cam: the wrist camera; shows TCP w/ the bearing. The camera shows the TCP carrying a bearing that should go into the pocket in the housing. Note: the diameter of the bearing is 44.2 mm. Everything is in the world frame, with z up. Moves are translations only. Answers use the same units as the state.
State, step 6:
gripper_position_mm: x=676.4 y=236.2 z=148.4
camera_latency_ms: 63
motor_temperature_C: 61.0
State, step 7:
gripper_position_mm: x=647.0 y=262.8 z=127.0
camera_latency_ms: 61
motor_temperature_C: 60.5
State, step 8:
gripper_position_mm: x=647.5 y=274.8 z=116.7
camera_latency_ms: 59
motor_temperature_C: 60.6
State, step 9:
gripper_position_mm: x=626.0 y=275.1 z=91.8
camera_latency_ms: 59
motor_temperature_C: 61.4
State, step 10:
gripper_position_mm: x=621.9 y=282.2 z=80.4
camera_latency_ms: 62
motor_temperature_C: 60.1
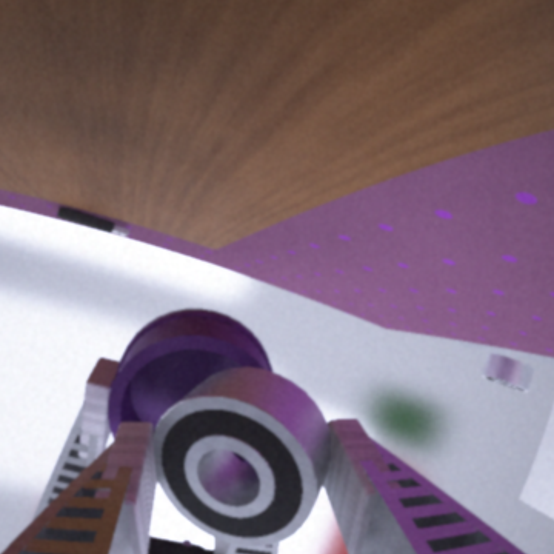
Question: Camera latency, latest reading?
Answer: 62 ms
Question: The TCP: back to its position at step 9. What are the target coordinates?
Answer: x=626.0 y=275.1 z=91.8
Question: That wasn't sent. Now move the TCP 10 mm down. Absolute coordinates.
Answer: x=621.9 y=282.2 z=70.4
